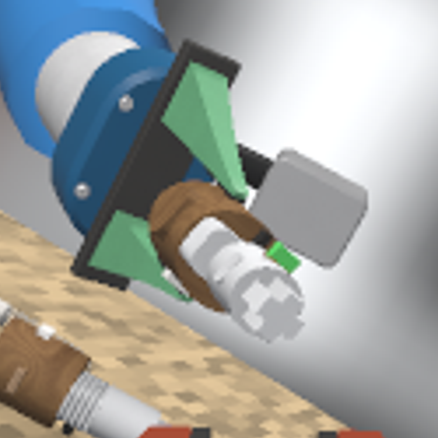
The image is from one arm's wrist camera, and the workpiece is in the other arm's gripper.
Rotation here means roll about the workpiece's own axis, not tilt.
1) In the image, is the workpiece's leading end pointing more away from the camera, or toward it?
toward

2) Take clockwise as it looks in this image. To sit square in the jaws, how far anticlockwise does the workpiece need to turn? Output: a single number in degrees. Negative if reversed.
+17

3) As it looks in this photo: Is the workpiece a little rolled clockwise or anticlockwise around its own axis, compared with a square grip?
clockwise

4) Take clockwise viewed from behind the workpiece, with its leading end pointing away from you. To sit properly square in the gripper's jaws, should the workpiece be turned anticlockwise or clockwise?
clockwise

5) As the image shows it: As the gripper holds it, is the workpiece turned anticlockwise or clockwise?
clockwise
